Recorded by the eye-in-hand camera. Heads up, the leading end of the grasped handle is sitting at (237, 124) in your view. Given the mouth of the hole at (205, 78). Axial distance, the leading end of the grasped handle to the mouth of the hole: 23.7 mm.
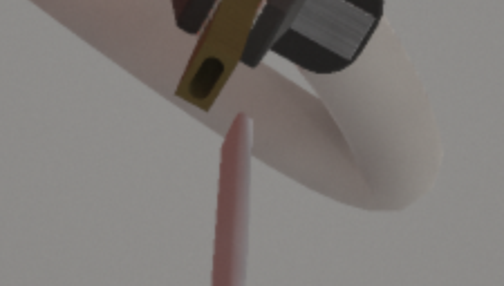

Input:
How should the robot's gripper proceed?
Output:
Swing the grasped handle's rear end 8° left, pivoting on its leading end. Roll it 3° clockwise, as seen from its rear end. Shift the grasped handle 10 mm left and 7 mm away from the camera. Then guide it straight in.
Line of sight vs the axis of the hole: 32°
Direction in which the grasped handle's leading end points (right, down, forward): [0.01, -0.57, 0.82]
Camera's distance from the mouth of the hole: 22.3 cm
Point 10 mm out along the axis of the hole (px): (197, 100)
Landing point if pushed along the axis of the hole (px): (253, 70)
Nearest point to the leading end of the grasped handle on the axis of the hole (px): (184, 132)
